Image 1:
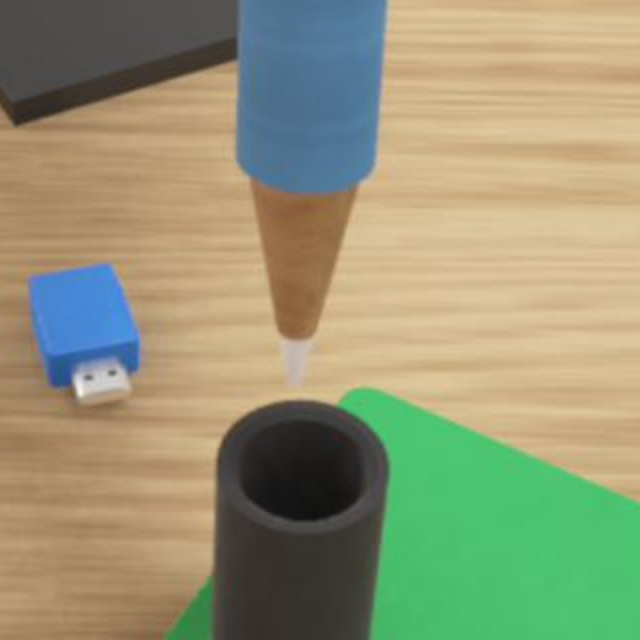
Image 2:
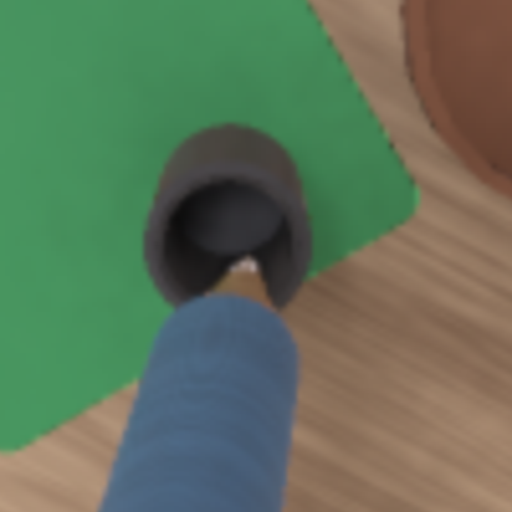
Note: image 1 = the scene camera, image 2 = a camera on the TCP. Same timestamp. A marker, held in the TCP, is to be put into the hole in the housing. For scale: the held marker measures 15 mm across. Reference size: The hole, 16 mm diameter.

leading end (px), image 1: (293, 382)
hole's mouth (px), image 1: (303, 464)
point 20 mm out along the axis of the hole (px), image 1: (311, 347)
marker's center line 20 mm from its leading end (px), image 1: (301, 235)
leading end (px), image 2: (248, 265)
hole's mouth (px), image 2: (227, 245)
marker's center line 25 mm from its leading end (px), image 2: (229, 346)
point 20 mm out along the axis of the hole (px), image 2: (226, 277)
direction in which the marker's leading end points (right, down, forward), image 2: [0.00, -0.39, 0.92]
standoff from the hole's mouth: 16.1 mm
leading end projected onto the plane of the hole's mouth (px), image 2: (248, 240)
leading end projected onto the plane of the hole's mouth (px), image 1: (287, 475)
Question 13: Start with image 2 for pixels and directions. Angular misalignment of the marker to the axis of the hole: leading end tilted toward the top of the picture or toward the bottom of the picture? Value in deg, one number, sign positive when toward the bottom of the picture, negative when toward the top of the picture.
-8.3
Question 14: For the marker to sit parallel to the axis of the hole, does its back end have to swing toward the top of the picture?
yes
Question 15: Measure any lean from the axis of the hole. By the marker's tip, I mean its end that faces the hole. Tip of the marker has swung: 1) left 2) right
2
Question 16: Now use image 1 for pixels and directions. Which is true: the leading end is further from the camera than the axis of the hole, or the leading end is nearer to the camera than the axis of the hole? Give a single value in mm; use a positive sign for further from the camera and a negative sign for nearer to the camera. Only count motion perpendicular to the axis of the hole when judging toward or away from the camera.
-1.9
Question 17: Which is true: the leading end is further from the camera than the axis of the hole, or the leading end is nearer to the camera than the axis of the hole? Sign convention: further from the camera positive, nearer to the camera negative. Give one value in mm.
-1.9
